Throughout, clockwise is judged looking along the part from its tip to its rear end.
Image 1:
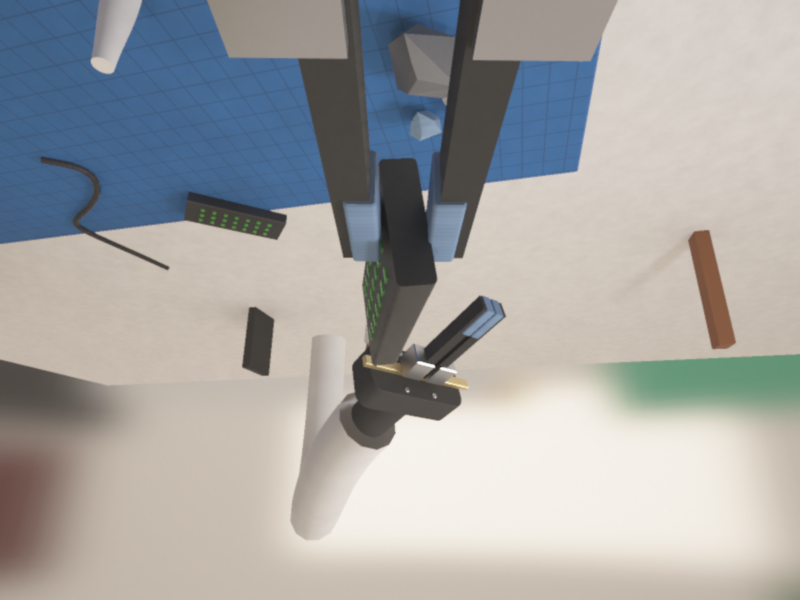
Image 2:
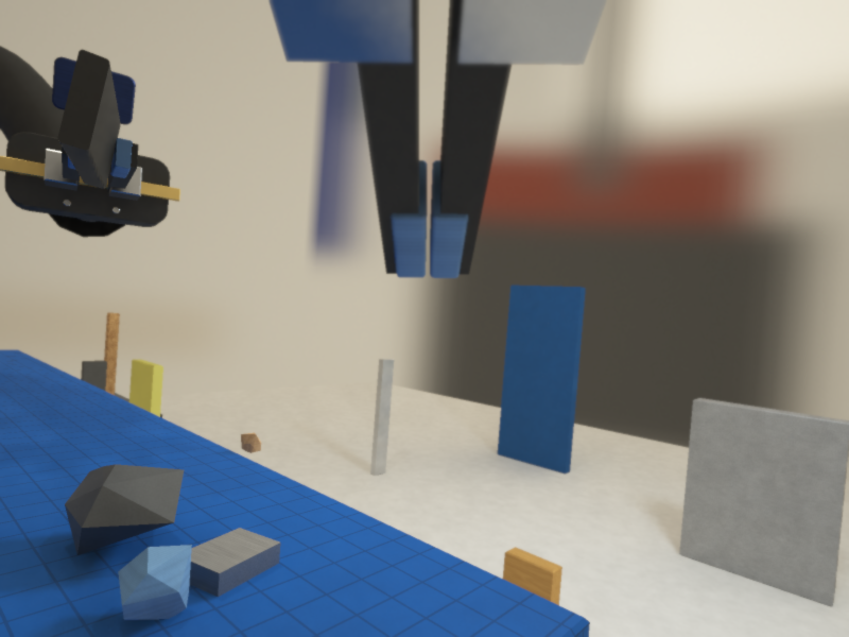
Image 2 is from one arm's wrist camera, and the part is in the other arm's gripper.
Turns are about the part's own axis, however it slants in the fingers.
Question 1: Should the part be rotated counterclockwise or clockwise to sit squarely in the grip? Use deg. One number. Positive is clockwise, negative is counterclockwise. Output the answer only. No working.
-8.3
